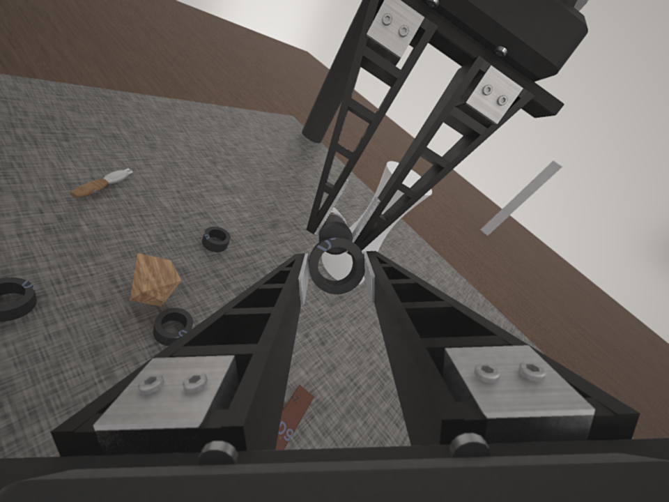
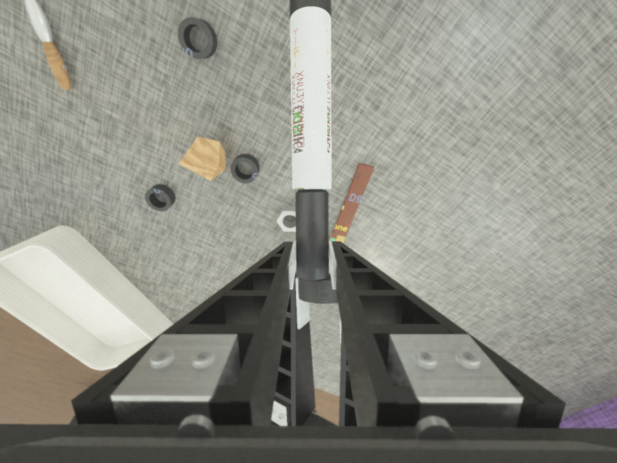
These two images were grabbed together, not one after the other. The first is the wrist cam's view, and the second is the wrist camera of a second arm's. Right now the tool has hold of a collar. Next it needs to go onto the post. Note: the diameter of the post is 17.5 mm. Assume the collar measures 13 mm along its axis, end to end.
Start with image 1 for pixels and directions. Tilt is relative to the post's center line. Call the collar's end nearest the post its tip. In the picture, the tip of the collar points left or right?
left

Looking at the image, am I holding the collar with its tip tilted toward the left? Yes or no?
Yes

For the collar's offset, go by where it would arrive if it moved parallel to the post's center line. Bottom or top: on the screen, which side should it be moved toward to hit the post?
top

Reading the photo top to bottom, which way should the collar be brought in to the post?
Toward the top

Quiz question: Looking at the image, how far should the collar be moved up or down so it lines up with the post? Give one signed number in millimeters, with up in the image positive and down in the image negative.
+12.1 mm

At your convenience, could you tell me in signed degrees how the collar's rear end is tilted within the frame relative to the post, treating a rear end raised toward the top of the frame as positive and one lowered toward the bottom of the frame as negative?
+7°
